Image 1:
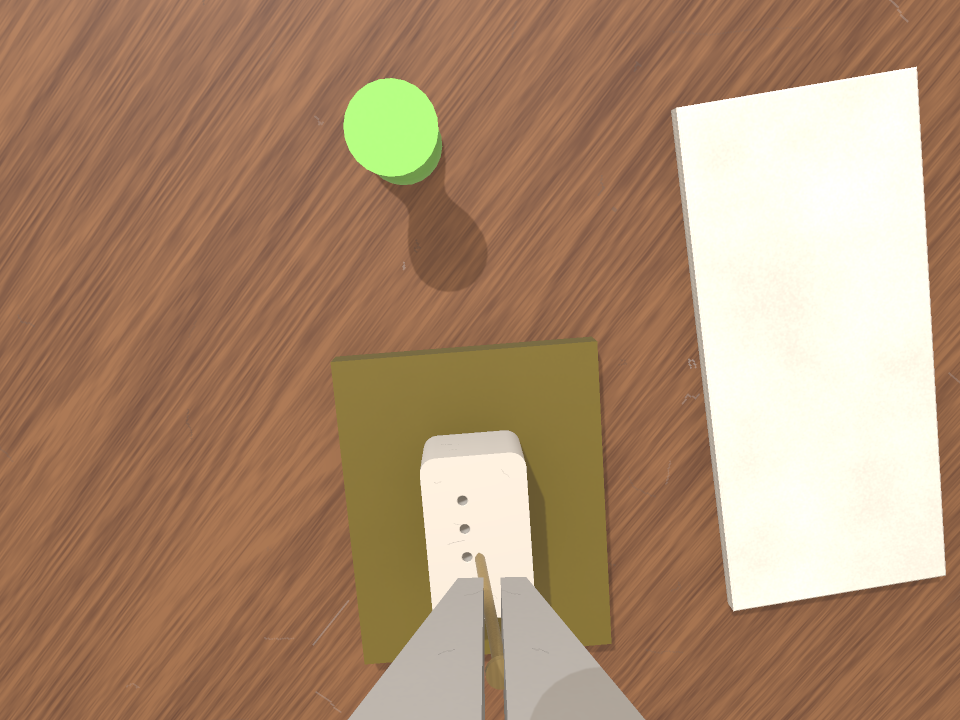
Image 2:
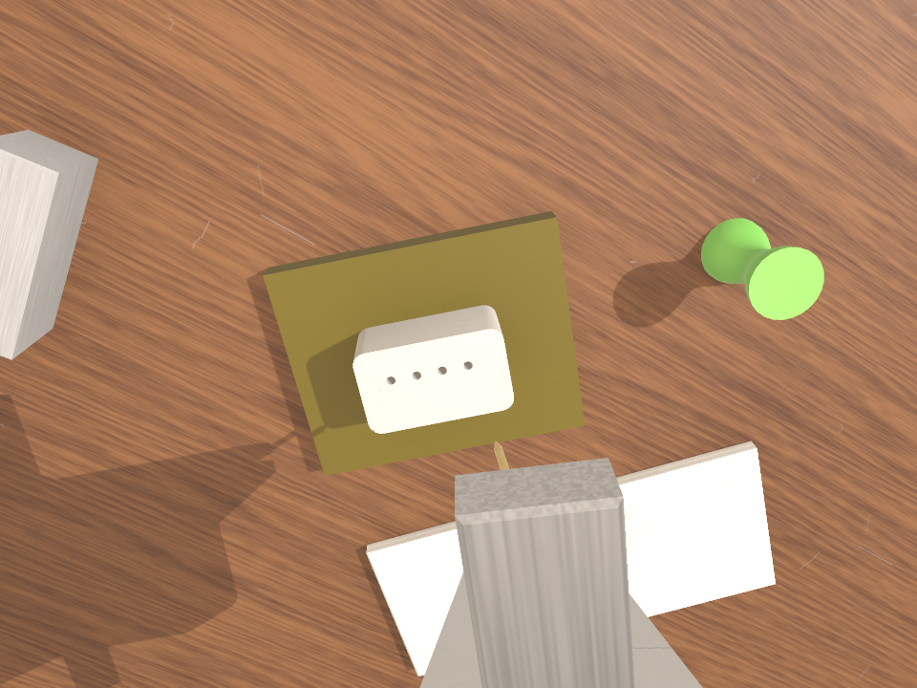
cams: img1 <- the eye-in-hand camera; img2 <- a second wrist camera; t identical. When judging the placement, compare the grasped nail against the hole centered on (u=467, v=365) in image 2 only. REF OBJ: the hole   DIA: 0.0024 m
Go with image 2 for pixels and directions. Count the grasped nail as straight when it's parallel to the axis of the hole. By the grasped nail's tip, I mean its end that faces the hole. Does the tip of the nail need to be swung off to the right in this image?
Yes.
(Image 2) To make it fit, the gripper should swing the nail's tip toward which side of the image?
Right
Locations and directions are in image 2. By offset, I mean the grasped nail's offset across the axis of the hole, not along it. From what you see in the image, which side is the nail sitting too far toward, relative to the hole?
The right
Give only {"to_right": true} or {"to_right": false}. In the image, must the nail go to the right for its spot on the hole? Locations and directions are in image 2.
{"to_right": false}
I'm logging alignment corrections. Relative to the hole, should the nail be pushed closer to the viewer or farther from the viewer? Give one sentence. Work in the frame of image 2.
It should be pushed closer to the viewer.
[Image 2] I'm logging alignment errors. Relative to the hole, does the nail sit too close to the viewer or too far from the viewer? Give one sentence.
It sits too far from the viewer.
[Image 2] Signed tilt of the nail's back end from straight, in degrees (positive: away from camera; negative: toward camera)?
+3°
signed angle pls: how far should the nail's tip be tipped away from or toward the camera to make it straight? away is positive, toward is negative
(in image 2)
+3°
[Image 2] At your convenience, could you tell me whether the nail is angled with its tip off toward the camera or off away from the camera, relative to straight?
Toward
